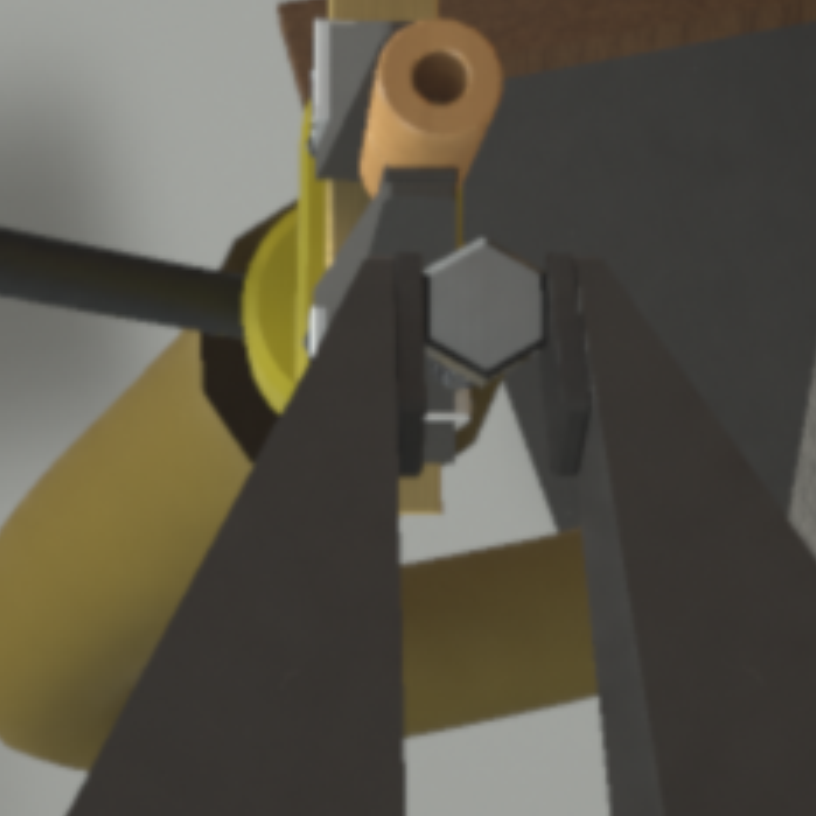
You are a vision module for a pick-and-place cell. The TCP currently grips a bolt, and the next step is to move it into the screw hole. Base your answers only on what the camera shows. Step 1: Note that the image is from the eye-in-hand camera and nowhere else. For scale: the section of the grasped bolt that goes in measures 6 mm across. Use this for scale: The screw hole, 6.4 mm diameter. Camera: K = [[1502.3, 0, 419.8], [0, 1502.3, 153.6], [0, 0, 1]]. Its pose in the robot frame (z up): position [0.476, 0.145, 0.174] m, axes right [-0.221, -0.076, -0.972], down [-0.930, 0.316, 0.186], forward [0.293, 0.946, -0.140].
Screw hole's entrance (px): [440, 76]
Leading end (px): [459, 358]
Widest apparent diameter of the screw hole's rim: 56 px
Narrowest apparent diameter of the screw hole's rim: 53 px
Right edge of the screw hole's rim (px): [468, 77]
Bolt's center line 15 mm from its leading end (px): [471, 334]
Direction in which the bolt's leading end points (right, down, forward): [-0.04, 0.27, 0.96]
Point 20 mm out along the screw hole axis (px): [460, 13]
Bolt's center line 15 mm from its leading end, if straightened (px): [478, 334]
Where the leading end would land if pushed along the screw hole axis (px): [437, 386]
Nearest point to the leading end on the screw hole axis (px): [461, 8]
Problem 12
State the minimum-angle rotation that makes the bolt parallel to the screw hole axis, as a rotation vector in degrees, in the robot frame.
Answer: [2, 0, 0]
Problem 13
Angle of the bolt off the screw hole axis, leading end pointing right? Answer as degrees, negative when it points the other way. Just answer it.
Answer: 2
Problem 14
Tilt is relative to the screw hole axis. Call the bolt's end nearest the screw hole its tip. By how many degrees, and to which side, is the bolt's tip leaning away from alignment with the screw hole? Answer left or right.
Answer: 2 degrees, right
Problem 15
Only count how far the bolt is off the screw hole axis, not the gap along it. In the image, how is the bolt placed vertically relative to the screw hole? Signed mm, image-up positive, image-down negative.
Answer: -34.7 mm
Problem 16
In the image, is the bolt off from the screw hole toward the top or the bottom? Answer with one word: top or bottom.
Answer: bottom
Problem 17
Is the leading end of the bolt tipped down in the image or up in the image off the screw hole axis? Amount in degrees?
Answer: 0°
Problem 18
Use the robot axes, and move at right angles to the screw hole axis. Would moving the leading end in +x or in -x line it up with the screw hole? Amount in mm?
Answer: 33.8 mm +x
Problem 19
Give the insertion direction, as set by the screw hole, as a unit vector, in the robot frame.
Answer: [0.05, 1.00, 0.00]
